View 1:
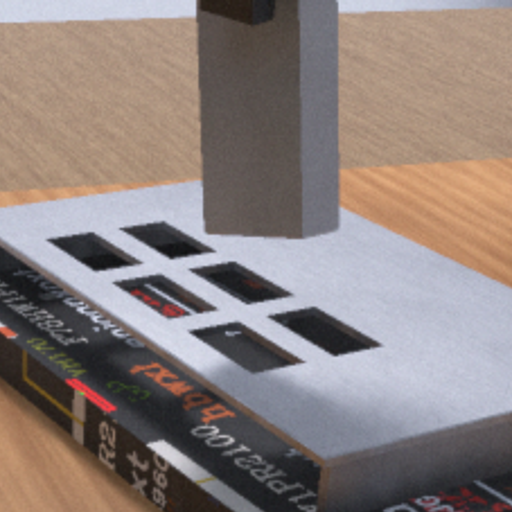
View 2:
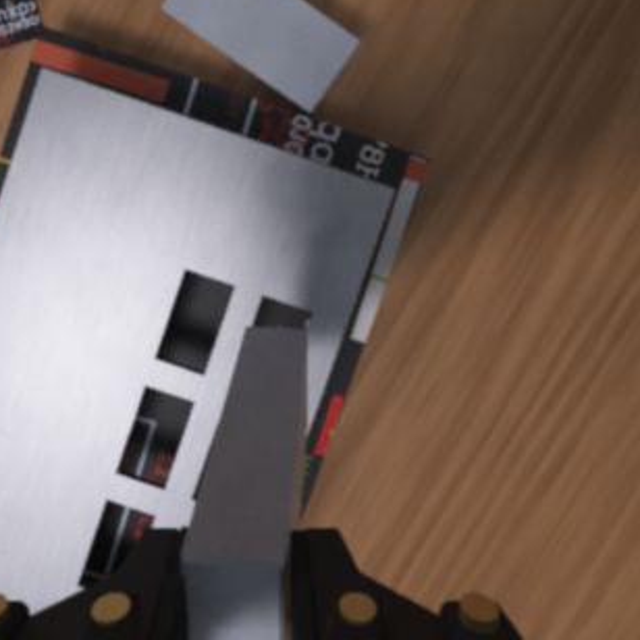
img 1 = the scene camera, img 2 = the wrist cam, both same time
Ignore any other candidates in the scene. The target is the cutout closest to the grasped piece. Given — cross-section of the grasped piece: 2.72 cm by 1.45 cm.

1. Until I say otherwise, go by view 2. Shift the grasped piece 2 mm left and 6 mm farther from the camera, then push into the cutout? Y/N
No. Tilt the grasped piece's rear end 5° right and 12° closer to the camera, pivoting on its leading end. Turn it 18° clockwise, as seen from its rear end. Then make that move, and push it straight in.
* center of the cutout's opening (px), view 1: (245, 346)
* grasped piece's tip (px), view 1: (271, 233)
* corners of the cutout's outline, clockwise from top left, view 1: (186, 331), (238, 321), (306, 362), (252, 374)
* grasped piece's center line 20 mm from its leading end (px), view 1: (269, 142)
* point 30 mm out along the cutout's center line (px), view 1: (256, 225)
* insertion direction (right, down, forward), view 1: [-0.05, 0.86, 0.50]
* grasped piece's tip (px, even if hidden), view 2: (277, 376)
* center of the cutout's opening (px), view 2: (271, 348)
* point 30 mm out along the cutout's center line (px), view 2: (269, 400)
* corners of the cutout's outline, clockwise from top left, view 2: (262, 295), (312, 312), (281, 402), (230, 385)
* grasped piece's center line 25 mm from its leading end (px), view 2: (263, 458)
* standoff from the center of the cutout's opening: 30 mm
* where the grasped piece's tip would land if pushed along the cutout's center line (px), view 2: (278, 330)
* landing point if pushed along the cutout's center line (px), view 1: (259, 355)
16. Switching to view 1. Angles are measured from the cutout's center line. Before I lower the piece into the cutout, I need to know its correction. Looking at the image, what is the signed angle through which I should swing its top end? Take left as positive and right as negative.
-7°
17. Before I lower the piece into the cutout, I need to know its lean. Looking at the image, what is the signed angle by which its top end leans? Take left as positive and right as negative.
7°
